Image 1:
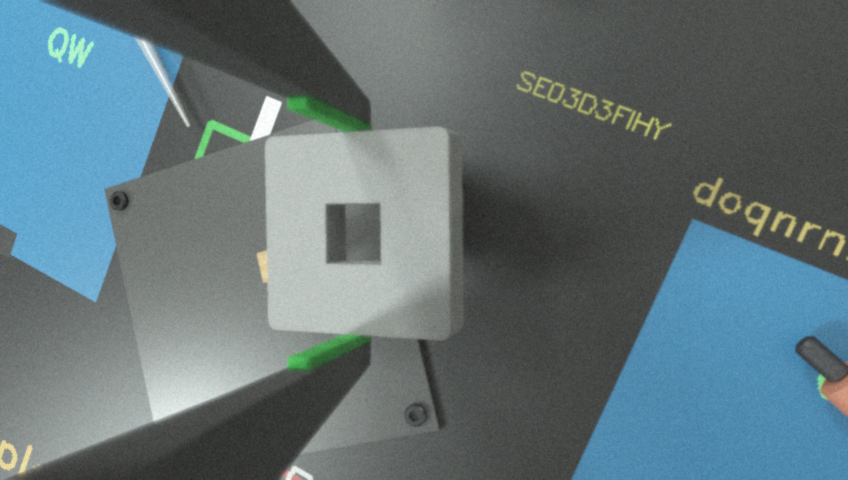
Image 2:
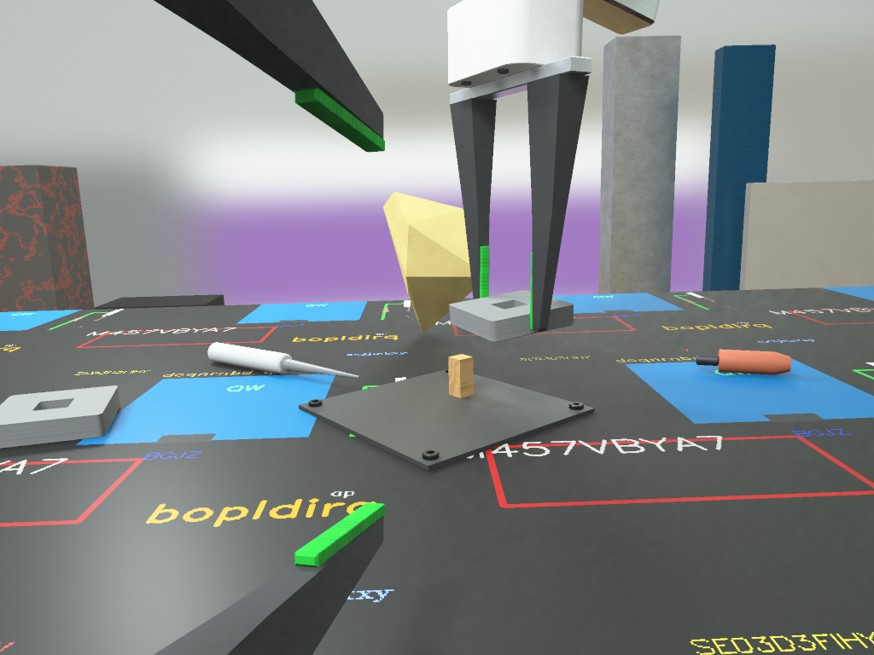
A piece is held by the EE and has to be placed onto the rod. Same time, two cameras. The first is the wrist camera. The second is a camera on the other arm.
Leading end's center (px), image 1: (371, 232)
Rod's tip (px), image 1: (273, 264)
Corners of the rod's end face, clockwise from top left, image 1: (256, 253), (283, 246), (289, 275), (263, 282)
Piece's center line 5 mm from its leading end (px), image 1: (362, 233)
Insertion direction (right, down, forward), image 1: [0.28, -0.01, 0.96]
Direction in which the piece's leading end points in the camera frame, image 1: [0.35, -0.04, 0.93]
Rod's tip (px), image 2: (460, 356)
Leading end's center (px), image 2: (510, 323)
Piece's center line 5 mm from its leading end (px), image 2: (509, 314)
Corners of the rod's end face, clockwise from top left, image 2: (448, 356), (461, 353), (473, 356), (459, 360)
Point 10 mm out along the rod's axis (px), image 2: (460, 335)
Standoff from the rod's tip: 11 mm
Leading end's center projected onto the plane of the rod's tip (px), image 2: (510, 345)
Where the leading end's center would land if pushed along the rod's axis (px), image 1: (386, 232)
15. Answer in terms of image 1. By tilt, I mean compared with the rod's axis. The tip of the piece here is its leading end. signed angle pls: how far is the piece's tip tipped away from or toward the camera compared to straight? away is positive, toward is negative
-4.6°
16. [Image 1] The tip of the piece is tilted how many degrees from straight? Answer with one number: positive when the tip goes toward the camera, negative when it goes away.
+4.6°
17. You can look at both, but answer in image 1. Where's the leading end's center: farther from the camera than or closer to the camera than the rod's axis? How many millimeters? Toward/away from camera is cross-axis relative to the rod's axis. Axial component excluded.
Closer, 32 mm
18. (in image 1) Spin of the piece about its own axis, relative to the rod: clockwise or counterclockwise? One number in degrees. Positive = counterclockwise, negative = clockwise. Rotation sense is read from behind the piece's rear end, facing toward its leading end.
-14.3
